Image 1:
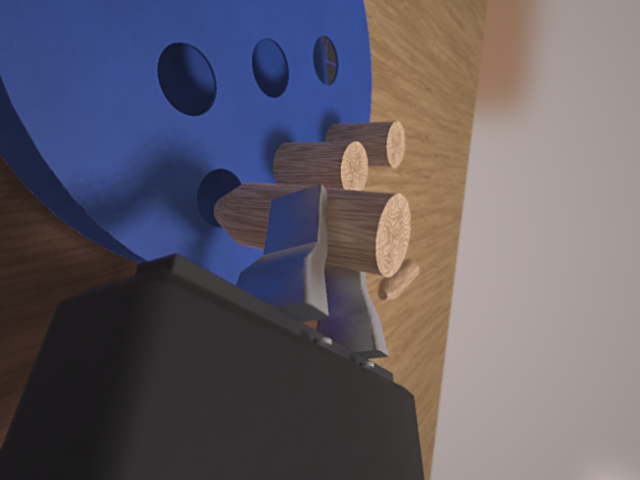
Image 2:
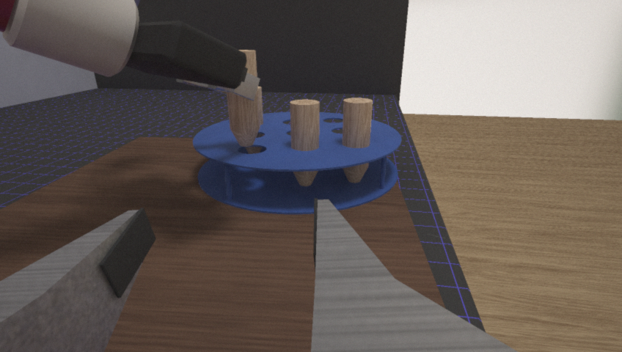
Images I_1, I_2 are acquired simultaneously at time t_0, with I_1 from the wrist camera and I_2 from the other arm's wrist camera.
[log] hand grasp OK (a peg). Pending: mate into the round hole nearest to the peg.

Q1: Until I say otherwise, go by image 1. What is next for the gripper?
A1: Move the peg 6 mm up in the image and 3 mm farther from the camera. Then push it straight in.
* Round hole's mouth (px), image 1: [222, 198]
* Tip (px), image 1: [224, 210]
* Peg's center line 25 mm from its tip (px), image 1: [263, 216]
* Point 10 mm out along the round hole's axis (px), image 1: [236, 200]
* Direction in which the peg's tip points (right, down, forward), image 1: [-0.82, -0.14, 0.56]
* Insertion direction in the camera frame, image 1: [-0.82, -0.14, 0.56]
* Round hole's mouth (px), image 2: [252, 149]
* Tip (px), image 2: [246, 144]
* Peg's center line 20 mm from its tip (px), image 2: [244, 124]
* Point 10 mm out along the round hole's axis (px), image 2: [251, 139]
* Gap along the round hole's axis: 6 mm
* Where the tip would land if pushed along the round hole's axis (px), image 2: [246, 150]
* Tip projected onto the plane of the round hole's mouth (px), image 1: [216, 209]

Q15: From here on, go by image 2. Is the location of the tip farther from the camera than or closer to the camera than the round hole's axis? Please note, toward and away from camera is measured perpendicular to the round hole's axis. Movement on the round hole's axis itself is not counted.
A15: Closer

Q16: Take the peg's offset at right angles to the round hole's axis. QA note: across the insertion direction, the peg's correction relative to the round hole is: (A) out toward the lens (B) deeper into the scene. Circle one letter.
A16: B

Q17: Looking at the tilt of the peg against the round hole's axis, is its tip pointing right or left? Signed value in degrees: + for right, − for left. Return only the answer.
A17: 0.0
